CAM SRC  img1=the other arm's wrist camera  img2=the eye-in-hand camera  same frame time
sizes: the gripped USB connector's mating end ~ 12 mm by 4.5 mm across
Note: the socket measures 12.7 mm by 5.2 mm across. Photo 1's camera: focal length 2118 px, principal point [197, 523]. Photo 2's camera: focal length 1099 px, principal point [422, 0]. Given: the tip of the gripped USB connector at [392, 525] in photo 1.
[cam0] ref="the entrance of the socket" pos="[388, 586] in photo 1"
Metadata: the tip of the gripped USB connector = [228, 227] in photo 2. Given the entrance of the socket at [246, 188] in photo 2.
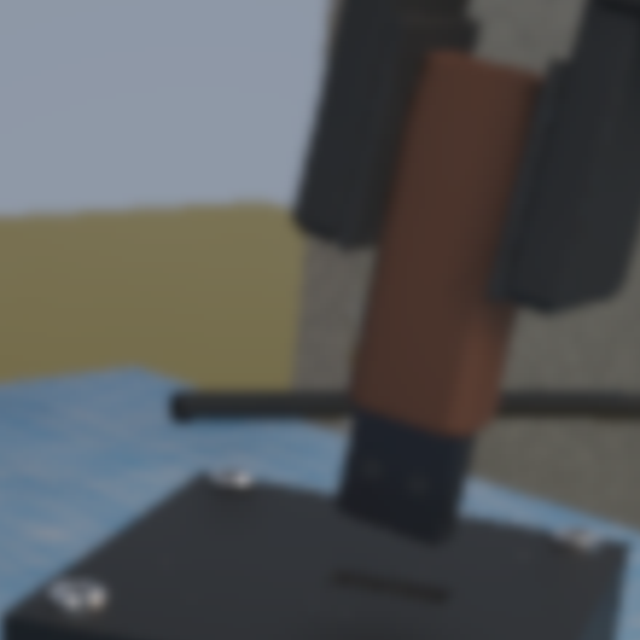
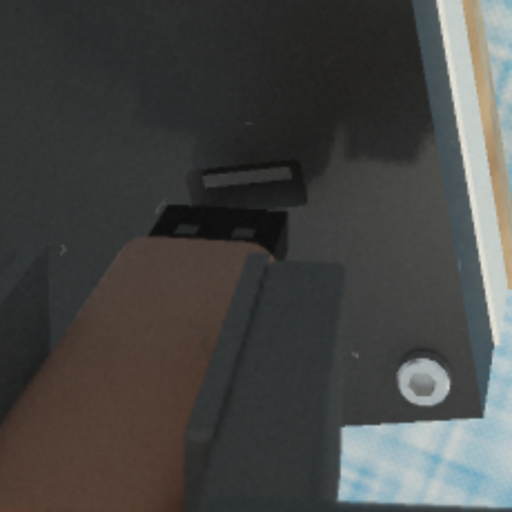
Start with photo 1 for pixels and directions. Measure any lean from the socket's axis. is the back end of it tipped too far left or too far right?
right
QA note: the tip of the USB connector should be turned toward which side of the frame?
Right
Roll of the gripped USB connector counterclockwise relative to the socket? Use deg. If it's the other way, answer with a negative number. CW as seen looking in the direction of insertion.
-12.0
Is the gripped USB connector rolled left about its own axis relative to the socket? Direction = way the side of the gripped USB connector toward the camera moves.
Yes
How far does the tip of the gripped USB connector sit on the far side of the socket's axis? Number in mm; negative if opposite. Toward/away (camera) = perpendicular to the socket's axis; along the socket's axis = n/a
-1.2
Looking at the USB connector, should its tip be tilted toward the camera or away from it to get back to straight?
toward
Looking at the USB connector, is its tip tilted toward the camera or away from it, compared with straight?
away
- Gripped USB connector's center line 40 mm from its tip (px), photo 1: [479, 134]
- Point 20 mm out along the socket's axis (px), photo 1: [409, 397]
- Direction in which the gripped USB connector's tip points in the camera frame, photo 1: [-0.18, 0.93, 0.33]
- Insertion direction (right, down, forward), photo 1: [-0.08, 0.95, 0.29]
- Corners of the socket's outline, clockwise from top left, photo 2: [183, 171], [299, 158], [309, 205], [194, 216]
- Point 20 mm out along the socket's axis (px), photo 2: [177, 279]
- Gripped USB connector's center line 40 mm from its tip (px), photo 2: [94, 497]
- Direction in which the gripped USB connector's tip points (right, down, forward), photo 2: [0.04, -0.22, 0.97]
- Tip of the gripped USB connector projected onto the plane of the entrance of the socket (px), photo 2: [248, 199]
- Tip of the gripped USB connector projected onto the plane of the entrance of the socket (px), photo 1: [385, 590]
